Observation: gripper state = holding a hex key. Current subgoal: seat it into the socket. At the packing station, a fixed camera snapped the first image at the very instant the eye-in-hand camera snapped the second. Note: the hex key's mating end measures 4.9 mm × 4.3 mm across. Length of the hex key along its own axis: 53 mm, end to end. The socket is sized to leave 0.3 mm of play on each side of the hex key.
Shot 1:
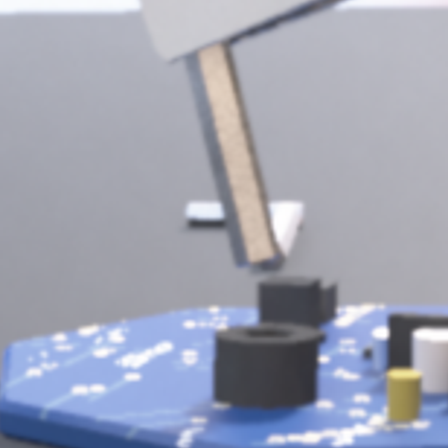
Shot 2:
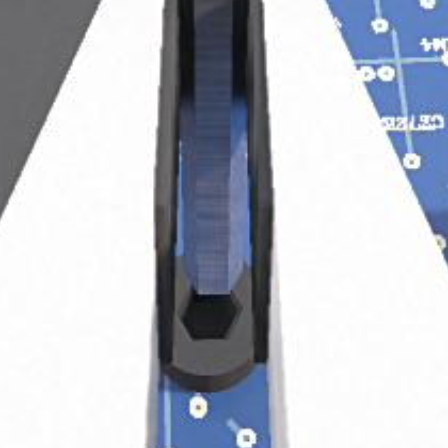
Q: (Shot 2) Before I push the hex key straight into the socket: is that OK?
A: No. Swing the hex key's top 15° nearer to the camera, pivoting on its leading end. Turn it 2° anticlockwise, as seen from its top. Shift the hex key 0.5 mm to the left and 1.1 mm nearer to the camera. Then guide it straight in.
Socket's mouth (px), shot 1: [266, 332]
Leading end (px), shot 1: [259, 262]
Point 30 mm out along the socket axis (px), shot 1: [270, 35]
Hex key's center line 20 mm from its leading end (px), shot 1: [211, 70]
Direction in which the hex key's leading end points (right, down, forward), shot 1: [0.25, 0.96, 0.13]
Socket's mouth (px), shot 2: [207, 310]
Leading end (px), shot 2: [213, 273]
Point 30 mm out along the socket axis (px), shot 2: [205, 189]
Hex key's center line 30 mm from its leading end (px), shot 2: [213, 29]
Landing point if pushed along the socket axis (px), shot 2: [213, 297]
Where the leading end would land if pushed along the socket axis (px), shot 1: [258, 331]
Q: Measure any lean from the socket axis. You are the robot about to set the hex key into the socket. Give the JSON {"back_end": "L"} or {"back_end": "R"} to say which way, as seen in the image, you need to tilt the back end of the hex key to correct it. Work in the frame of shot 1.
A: {"back_end": "R"}
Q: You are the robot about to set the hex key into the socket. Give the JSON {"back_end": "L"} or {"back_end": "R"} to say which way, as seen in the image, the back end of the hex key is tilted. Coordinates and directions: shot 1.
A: {"back_end": "L"}
